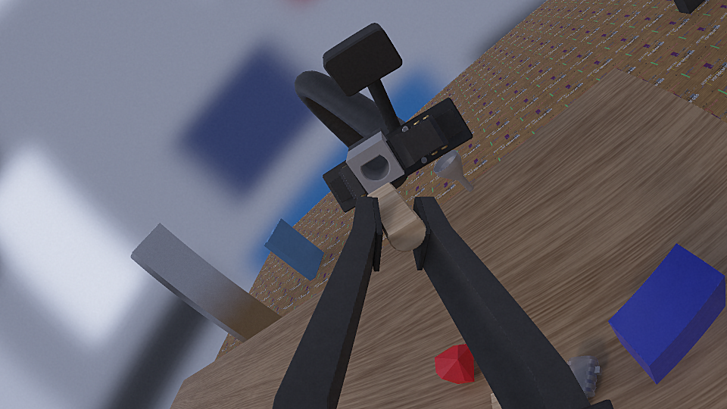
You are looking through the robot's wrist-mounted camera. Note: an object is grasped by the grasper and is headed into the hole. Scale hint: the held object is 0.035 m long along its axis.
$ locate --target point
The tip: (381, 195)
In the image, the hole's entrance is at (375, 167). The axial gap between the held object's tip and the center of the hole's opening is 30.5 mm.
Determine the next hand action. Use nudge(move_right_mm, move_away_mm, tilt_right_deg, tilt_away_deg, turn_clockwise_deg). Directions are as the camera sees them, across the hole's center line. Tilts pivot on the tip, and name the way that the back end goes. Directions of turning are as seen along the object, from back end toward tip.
nudge(-1.9, 0.0, -11, 5, -4)
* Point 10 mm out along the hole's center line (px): (375, 175)
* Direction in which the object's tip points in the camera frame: [-0.16, -0.34, 0.93]
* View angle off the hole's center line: 20°
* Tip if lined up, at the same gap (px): (376, 195)
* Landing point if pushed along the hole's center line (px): (379, 167)
